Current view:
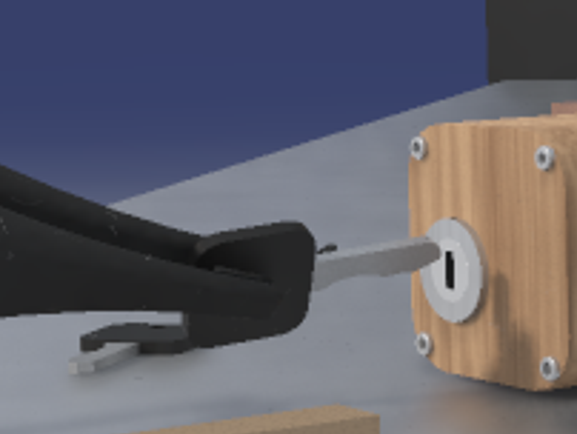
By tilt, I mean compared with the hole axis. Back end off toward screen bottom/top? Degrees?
Toward screen bottom, 4°
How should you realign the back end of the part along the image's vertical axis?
Tilt it up
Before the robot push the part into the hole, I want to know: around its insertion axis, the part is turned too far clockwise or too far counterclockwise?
Too far clockwise
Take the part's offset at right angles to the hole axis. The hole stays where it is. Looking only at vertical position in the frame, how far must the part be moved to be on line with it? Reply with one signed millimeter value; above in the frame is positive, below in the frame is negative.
-4.3 mm
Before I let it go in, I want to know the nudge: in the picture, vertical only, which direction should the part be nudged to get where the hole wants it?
Down
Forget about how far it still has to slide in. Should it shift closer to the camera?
No
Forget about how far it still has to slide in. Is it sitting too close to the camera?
Yes
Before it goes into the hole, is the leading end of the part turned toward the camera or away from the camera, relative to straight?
toward
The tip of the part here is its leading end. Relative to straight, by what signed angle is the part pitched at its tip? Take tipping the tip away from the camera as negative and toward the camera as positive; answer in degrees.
+10°
